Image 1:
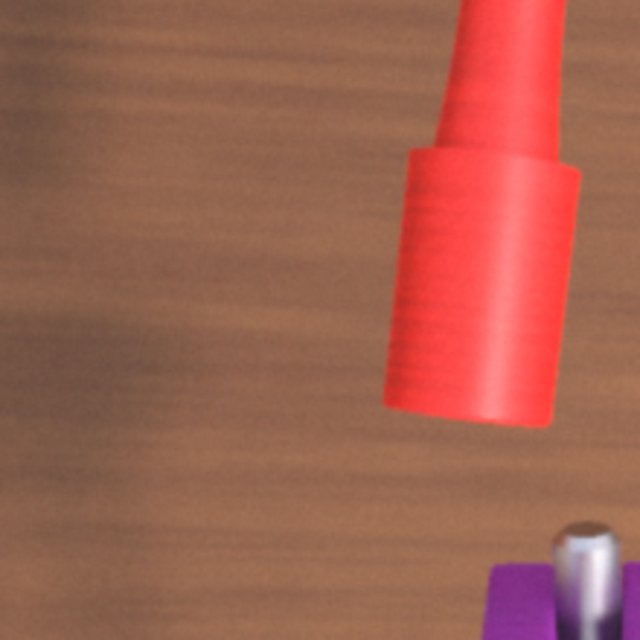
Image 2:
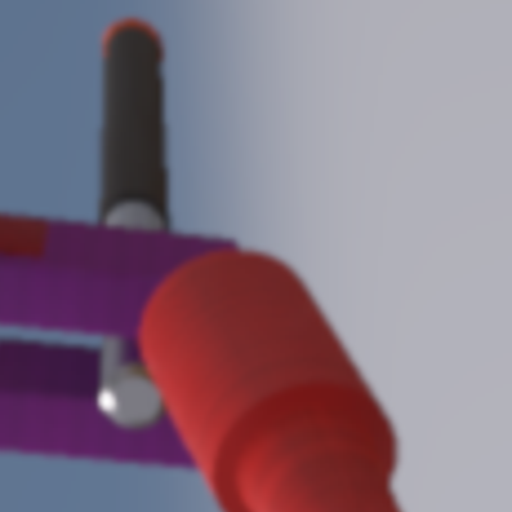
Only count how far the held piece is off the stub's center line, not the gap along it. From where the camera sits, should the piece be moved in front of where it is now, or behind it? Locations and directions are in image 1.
in front
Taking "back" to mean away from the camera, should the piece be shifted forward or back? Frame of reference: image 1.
forward
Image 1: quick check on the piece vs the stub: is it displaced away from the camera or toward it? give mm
away from the camera, 7.4 mm
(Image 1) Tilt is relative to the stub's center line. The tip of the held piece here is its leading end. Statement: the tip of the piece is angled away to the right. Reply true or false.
false
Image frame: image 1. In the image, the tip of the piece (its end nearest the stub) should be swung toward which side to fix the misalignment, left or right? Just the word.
right
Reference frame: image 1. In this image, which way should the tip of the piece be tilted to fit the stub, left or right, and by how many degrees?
Right, 9 degrees
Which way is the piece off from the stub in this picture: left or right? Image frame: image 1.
left
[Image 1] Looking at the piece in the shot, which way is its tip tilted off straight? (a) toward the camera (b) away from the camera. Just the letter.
a
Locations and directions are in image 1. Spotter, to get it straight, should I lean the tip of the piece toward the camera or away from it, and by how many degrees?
Away from the camera, 14°
